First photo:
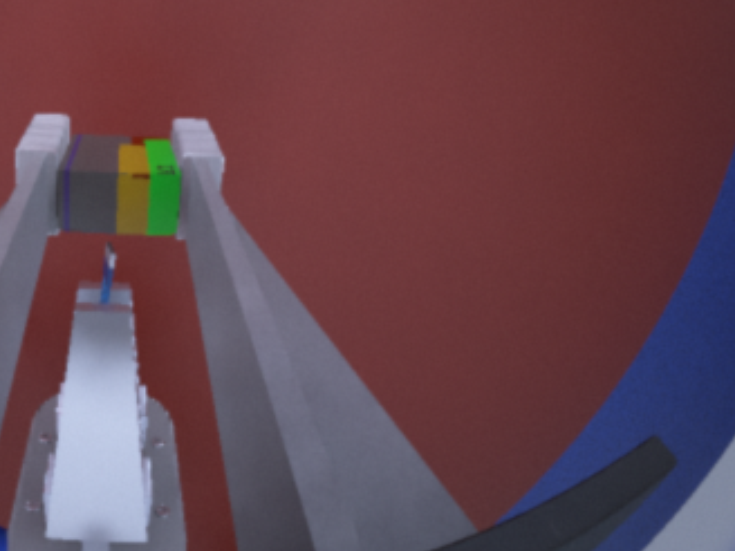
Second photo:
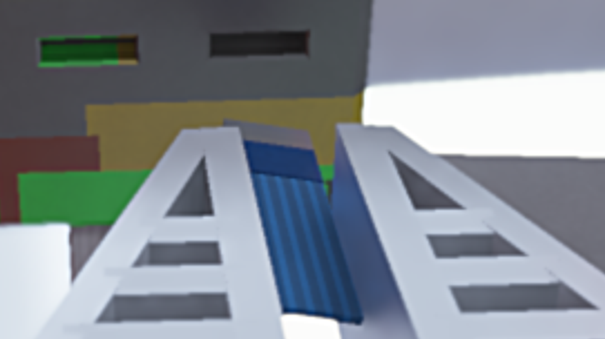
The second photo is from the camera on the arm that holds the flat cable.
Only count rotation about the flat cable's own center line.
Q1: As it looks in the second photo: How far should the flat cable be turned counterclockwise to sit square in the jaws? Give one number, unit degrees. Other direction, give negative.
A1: +11

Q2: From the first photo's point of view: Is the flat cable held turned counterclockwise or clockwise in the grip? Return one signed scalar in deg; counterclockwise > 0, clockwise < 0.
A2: +11

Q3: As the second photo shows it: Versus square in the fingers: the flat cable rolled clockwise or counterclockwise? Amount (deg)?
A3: 11° clockwise
